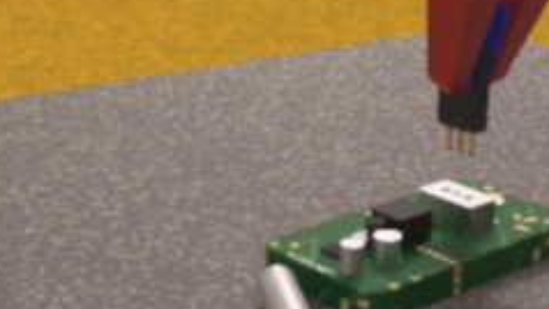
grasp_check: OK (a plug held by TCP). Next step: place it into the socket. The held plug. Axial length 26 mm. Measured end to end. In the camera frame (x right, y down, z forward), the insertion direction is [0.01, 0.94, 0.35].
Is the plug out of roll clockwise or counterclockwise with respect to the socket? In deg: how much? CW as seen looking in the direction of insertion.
Can't tell exactly from this view: probably between 19° clockwise and 11° counterclockwise. I'd look again from closer, or from another side.
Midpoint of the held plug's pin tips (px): (460, 152)
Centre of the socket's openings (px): (457, 193)
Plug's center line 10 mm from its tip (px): (462, 111)
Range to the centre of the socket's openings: 33.3 cm
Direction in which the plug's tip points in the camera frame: [0.00, 0.94, 0.34]
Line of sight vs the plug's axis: 72°
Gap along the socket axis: 10 mm
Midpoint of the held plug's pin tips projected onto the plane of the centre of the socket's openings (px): (457, 193)
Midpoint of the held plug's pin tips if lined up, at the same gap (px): (459, 152)
